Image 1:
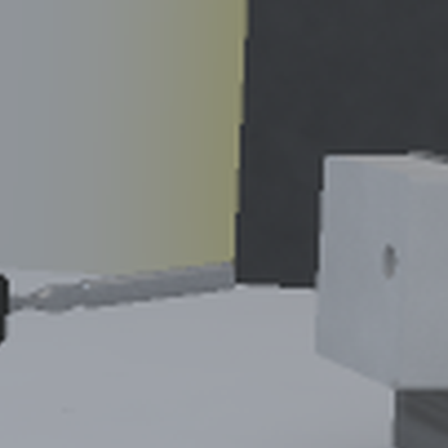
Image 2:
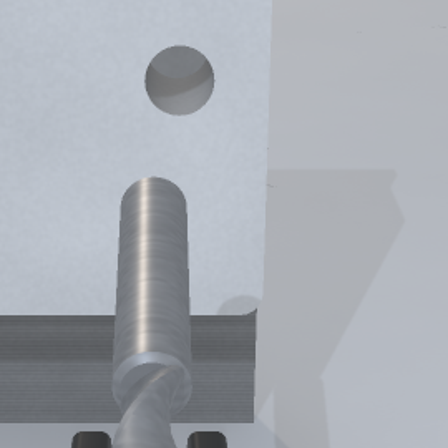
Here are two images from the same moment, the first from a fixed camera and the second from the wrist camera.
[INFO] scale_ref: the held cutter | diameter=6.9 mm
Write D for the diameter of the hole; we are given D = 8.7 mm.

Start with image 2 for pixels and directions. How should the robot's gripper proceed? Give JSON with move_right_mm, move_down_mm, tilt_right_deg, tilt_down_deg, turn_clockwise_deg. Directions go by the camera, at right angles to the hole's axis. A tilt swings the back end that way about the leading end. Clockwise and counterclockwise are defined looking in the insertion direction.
{"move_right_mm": 3.3, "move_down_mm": -4.0, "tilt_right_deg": 0, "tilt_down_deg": -7, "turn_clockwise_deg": 0}
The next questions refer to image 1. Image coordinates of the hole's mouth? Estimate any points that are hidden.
[389, 262]
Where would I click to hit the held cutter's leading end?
[232, 275]
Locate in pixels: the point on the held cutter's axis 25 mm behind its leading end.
[135, 288]
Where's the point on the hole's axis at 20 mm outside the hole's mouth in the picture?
[314, 261]
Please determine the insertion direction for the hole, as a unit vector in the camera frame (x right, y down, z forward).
[0.93, 0.01, 0.35]
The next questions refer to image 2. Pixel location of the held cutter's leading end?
[153, 205]
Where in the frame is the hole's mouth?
[179, 80]
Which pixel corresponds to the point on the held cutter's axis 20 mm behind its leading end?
[152, 292]
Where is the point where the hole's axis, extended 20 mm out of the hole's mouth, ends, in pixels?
[182, 119]
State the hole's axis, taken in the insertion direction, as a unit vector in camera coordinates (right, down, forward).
[0.00, -0.44, 0.90]
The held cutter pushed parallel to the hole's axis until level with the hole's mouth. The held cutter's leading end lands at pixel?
[152, 113]
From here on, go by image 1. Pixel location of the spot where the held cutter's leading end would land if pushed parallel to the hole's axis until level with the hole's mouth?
[383, 276]
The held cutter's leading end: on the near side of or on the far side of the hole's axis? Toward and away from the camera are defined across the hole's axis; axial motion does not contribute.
far side
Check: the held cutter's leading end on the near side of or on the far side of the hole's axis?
far side
